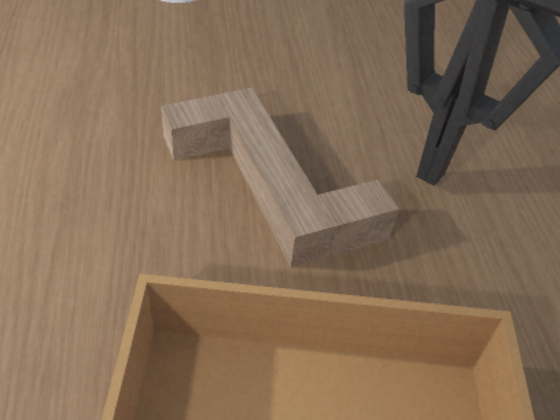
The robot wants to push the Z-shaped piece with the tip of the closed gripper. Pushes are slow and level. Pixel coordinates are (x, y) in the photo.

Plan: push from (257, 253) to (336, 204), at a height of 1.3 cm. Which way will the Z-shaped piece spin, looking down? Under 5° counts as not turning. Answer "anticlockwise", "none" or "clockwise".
anticlockwise

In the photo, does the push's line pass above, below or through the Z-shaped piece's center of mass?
Below it
